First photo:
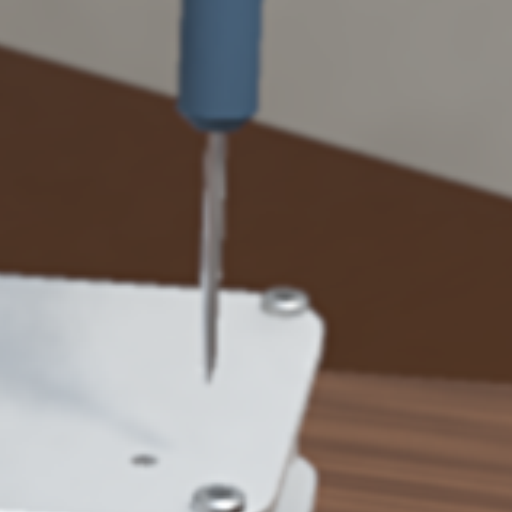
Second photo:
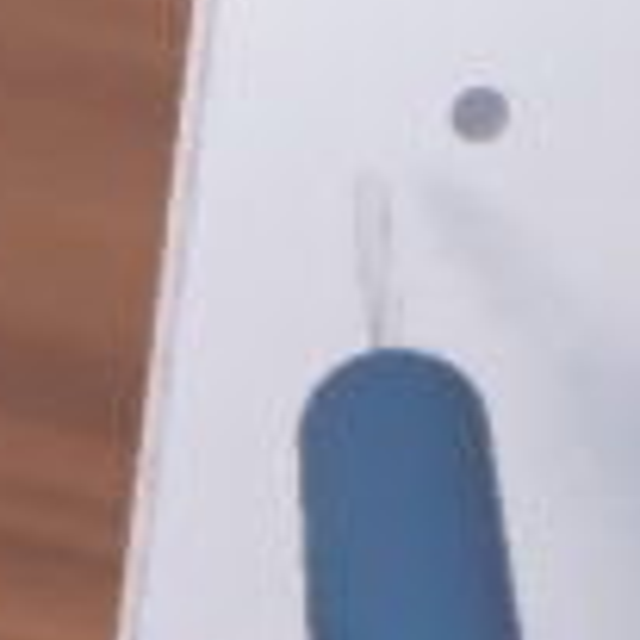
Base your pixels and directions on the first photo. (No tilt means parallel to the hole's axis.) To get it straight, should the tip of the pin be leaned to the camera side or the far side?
Lean it 3.5° to the far side.

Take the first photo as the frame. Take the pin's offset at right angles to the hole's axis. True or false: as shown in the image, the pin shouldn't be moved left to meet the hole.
False

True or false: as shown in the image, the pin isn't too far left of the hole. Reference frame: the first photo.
True
